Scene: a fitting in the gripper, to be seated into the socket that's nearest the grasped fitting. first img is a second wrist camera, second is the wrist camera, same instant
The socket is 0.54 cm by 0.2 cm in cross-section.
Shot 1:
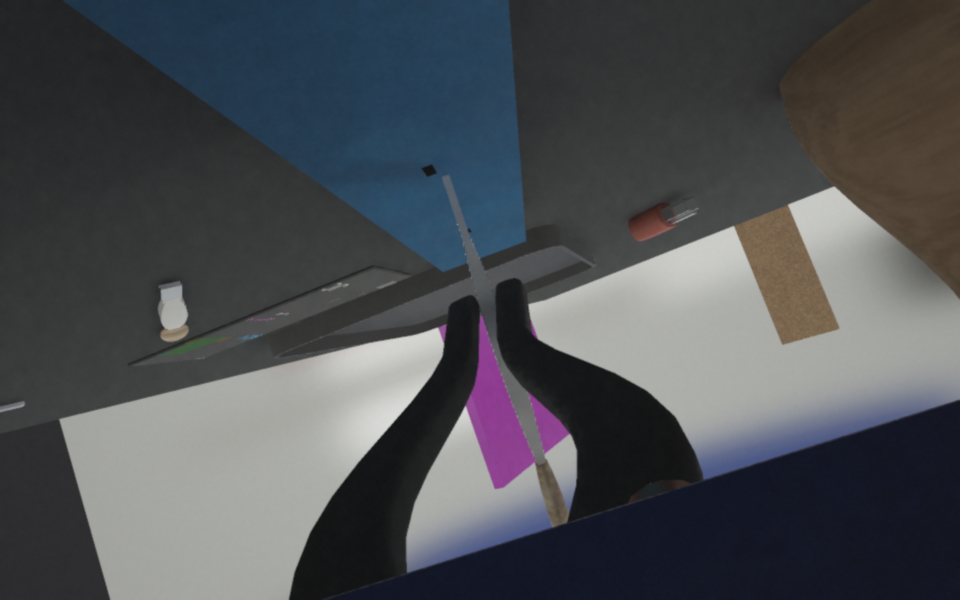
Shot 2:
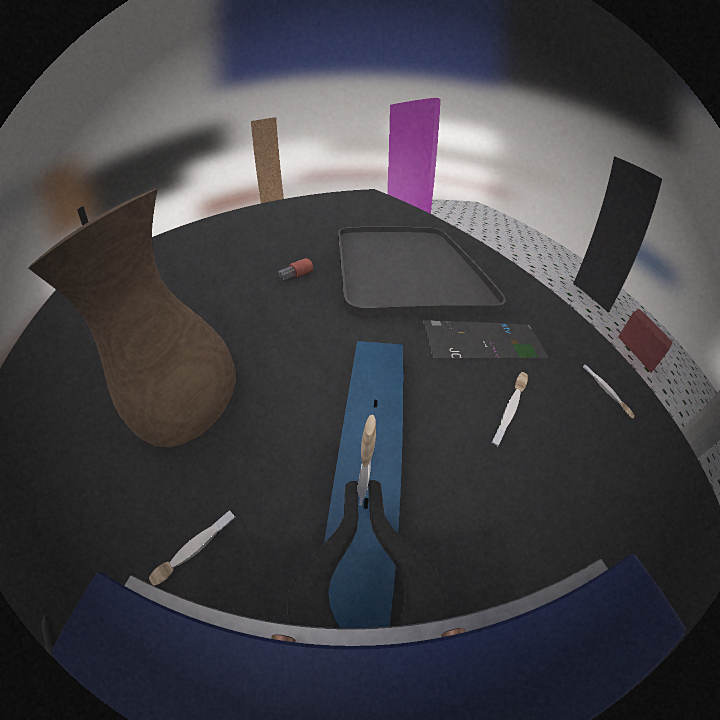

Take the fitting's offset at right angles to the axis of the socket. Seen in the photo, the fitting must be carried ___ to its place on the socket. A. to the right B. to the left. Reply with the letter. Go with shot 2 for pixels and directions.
A
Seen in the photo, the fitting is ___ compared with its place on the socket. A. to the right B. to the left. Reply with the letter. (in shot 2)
B
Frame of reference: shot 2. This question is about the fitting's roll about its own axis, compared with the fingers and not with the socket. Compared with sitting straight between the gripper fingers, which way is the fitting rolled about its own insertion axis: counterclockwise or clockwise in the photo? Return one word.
clockwise
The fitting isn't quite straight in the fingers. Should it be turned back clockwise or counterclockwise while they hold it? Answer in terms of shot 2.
It should be turned back counterclockwise, 11 degrees.
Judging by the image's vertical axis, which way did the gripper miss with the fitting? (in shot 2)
Up
